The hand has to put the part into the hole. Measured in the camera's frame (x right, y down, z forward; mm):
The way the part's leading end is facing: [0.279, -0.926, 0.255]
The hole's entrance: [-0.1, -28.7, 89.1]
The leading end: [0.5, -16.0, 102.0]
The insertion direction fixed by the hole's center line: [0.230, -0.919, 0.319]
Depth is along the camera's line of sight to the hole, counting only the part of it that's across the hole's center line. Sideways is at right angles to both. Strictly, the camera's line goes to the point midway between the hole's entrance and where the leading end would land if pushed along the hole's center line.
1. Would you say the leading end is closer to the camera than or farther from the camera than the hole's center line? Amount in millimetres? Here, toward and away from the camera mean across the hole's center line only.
15.9 mm farther
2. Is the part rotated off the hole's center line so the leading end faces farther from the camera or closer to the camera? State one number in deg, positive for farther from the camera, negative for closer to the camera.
-4
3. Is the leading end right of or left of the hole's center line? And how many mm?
4.7 mm right
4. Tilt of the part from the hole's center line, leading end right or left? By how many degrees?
2° right
